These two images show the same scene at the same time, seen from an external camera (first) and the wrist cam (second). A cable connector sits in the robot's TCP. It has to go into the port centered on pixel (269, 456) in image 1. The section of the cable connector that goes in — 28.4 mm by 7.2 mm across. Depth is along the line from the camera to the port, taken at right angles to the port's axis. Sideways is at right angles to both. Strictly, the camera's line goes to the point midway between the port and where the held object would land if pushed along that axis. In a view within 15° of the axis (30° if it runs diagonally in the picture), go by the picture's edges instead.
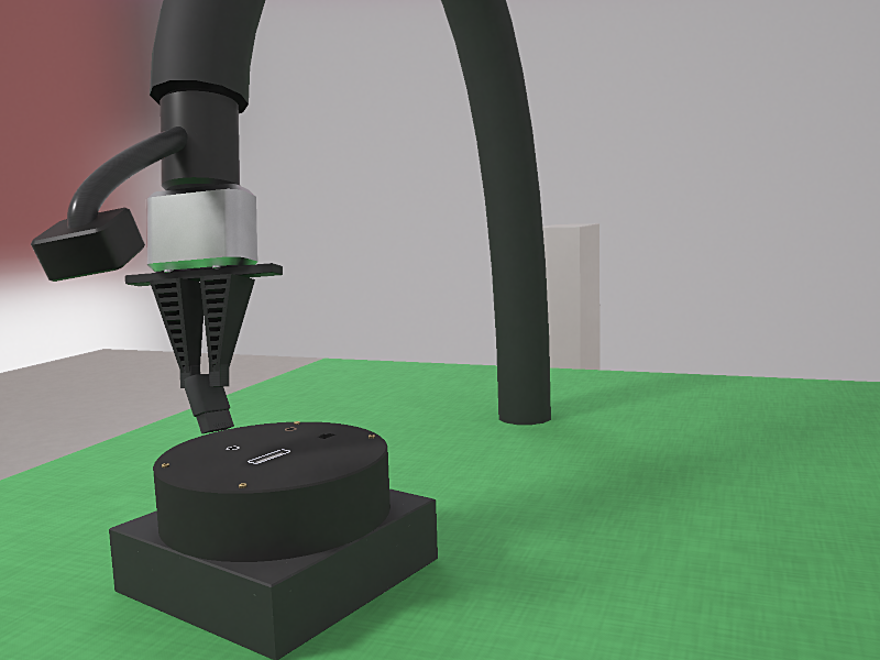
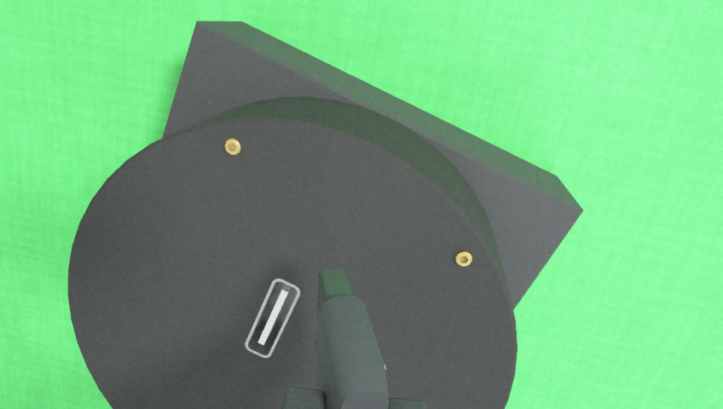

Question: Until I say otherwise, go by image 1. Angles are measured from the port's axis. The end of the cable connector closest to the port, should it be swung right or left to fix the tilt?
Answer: It should be swung left.
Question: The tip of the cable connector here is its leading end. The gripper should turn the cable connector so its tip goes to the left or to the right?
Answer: So the tip goes to the left.
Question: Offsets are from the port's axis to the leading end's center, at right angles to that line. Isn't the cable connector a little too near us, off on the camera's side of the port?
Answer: Yes
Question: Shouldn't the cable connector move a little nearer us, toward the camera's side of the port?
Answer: No
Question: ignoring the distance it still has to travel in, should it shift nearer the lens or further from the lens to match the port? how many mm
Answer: further from the lens, 7 mm
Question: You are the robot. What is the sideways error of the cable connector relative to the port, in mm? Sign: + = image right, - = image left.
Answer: -30 mm
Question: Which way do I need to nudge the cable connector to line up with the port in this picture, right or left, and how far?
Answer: Right, 30 mm
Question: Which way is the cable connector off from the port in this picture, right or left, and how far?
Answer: Left, 30 mm
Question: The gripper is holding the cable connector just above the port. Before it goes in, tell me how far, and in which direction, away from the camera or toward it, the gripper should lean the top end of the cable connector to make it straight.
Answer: 20 degrees, toward the camera
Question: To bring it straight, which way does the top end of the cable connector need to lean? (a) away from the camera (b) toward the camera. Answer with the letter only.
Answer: b
